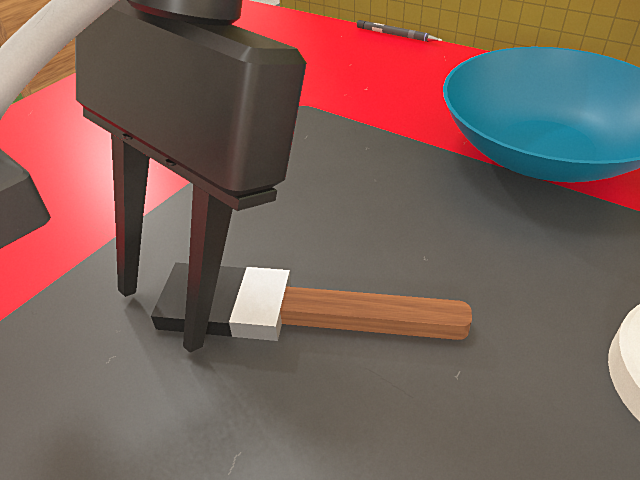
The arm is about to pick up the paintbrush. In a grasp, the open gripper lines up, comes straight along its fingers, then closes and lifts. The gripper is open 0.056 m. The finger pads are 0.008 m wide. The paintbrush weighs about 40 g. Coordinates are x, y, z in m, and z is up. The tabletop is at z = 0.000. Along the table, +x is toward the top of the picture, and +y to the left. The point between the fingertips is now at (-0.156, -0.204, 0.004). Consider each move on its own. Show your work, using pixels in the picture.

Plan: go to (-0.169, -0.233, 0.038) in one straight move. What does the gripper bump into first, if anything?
Path of the gripper's tip: (158, 319) to (194, 295)
Height above the table: 0.004 m to 0.038 m
Nothing is in the way.
Answer: Nothing

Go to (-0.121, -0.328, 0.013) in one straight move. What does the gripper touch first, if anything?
Path of the gripper's tip: (158, 319) to (371, 260)
Height above the table: 0.004 m to 0.013 m
After 0.013 m, a finger hits the paintbrush at (221, 322).
Answer: The paintbrush

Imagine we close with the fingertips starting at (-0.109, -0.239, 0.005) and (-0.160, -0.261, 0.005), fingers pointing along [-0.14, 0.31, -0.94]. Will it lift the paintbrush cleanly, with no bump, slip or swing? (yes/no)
Open fingertips: (228, 258) and (257, 322)
Their height above the table: 0.005 m
Way in: a finger hits the paintbrush at (266, 309).
Answer: no

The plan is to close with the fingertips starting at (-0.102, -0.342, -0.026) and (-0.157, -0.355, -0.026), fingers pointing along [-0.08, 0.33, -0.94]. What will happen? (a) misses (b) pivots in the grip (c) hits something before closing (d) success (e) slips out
Open fingertips: (389, 280) and (419, 346)
Their height above the table: -0.026 m
Way in: a finger hits the paintbrush at (455, 300).
Answer: c

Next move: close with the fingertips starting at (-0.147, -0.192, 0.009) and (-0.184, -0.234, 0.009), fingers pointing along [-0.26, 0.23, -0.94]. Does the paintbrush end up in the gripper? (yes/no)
Open fingertips: (138, 301) and (200, 354)
Their height above the table: 0.009 m
Way in: clear.
The fingers overlap it by 0.005 m from their tips.
They meet a corner or a slope.
That's too steep for friction to hold.
Answer: no

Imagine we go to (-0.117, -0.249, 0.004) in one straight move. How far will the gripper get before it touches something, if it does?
Path of the gripper's tip: (158, 319) to (243, 268)
Height above the table: 0.004 m to 0.004 m
After 0.007 m, a finger hits the paintbrush at (208, 321).
Answer: About 0.007 m
